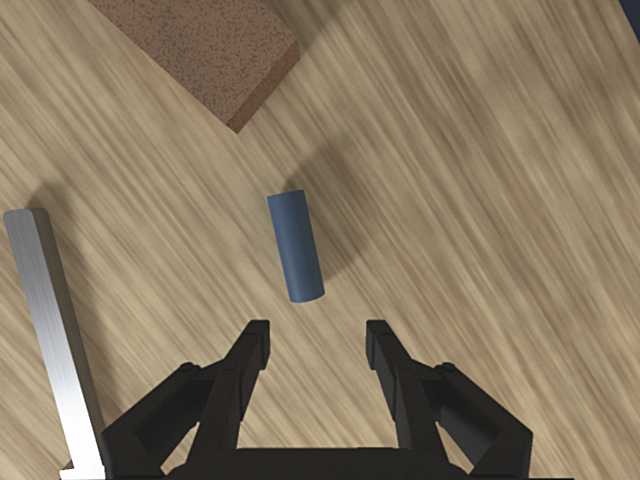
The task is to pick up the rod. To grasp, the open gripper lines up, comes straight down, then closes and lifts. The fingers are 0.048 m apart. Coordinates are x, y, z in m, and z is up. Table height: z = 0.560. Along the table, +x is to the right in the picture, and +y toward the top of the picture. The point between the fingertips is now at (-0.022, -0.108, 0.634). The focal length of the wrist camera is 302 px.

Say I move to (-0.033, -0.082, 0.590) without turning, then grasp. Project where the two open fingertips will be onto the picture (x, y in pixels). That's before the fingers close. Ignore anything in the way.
(262, 267) and (338, 267)

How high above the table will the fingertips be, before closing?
0.030 m

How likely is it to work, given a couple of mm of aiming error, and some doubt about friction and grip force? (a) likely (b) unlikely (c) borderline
b
